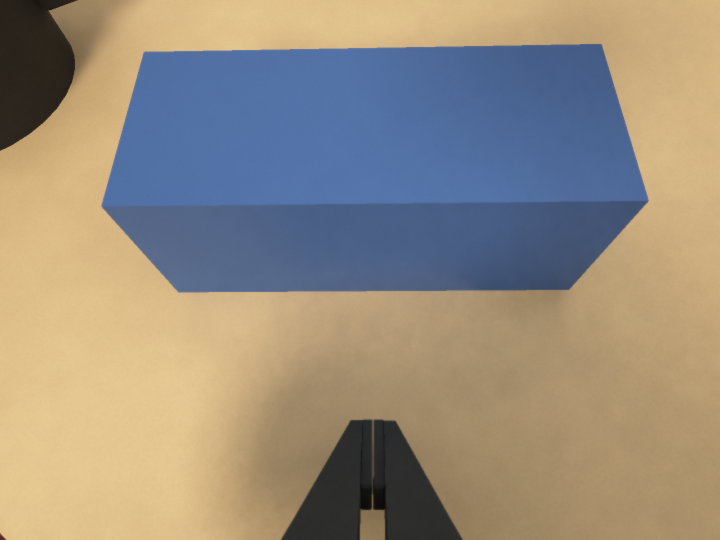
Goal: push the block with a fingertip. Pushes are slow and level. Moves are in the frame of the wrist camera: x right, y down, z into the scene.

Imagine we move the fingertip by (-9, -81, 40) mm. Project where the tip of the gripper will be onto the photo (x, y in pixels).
(341, 142)

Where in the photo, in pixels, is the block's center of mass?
(371, 179)

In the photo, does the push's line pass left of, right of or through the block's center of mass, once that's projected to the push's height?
Left of it

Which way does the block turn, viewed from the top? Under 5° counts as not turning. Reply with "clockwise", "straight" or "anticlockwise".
clockwise
